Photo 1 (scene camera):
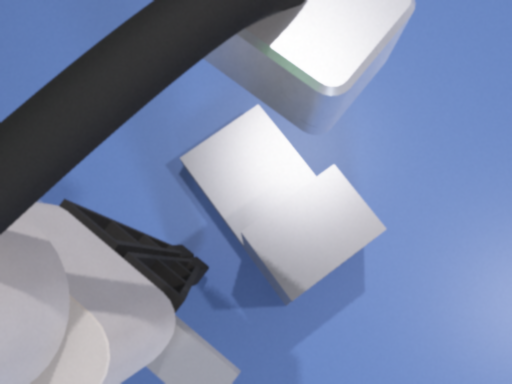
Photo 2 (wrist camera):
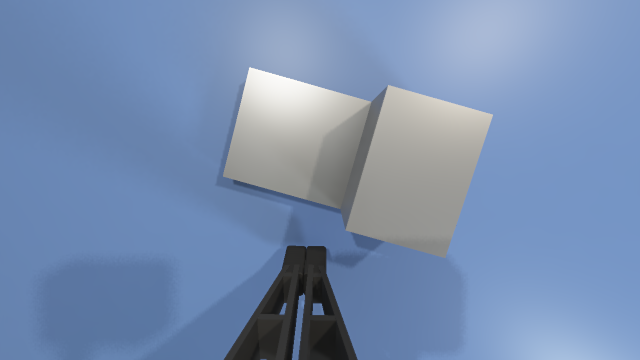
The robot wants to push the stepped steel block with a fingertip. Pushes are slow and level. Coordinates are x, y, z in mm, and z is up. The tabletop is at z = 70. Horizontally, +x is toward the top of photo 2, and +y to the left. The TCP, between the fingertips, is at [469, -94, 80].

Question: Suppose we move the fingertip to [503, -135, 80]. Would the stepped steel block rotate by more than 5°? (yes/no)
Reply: yes
